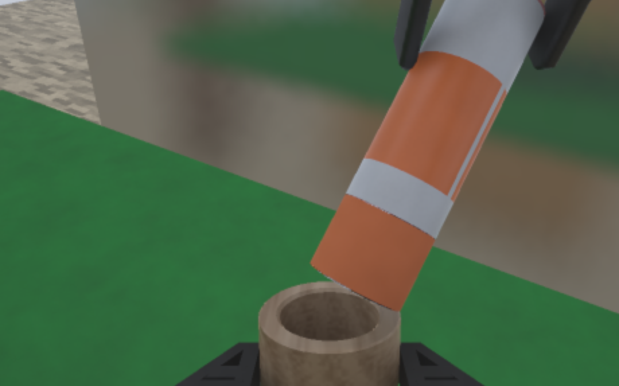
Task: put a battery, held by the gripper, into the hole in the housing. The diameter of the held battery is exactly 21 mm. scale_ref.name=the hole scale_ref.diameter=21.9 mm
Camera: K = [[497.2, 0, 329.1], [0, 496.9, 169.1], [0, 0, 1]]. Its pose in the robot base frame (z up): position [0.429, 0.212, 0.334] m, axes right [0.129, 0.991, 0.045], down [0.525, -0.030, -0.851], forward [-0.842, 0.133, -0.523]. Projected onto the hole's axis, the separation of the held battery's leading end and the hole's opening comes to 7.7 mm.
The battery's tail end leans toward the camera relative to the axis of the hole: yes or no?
no

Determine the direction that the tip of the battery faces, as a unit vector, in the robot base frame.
[0.48, -0.49, -0.73]

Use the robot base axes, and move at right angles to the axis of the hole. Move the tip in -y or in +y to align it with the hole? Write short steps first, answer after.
Move right ≈ -5.2 mm, along [0.15, 0.99, 0.05]
Move away from the camera ≈ 3.9 mm, along [-0.93, 0.16, -0.33]
y: -5.2 × 0.99 + 3.9 × 0.16 = -4.5 mm
Answer: -y

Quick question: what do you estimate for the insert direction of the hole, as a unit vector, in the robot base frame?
[0.33, 0.00, -0.94]

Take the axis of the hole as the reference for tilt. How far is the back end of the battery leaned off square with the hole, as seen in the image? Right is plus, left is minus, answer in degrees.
27°

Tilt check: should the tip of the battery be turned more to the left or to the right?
right

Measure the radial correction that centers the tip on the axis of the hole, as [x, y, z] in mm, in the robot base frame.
[-4.5, -4.5, -1.6]

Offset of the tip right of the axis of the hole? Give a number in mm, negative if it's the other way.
5.2

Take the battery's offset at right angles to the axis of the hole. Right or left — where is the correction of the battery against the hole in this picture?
Left

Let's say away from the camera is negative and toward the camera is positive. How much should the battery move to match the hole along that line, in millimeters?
-3.9 mm

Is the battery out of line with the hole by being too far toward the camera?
Yes
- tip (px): [353, 287]
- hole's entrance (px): [329, 311]
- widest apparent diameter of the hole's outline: 100 px
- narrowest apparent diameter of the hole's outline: 49 px
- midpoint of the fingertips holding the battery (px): [471, 59]
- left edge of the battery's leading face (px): [309, 263]
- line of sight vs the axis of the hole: 62°
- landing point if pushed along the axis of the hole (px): [353, 321]
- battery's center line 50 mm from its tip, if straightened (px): [356, 39]
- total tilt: 33°
